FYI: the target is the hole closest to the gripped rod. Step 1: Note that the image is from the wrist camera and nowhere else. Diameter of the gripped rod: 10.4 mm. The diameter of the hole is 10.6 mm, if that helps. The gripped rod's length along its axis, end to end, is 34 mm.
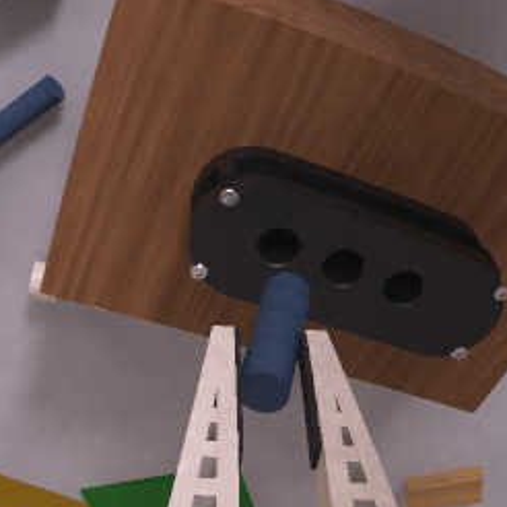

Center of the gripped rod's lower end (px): [287, 291]
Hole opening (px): [279, 247]
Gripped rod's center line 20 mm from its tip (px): [273, 347]
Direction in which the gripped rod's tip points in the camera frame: [0.28, -0.67, 0.69]
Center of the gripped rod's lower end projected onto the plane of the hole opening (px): [280, 239]
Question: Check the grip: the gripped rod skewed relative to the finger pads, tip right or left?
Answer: Right
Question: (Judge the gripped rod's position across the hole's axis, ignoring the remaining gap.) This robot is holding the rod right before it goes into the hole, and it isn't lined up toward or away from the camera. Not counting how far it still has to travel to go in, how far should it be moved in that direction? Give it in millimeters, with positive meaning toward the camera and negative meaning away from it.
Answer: -2.3 mm
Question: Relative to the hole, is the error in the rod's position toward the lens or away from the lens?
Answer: Toward the lens
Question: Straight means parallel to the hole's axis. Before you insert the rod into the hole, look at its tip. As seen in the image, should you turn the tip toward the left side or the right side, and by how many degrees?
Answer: The left side, 12 degrees
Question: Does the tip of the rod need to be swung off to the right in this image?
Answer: No.
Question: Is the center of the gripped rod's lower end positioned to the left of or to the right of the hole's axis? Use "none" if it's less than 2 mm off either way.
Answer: none
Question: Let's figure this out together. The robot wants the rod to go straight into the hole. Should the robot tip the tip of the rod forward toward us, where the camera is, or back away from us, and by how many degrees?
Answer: Forward toward us, 3 degrees.
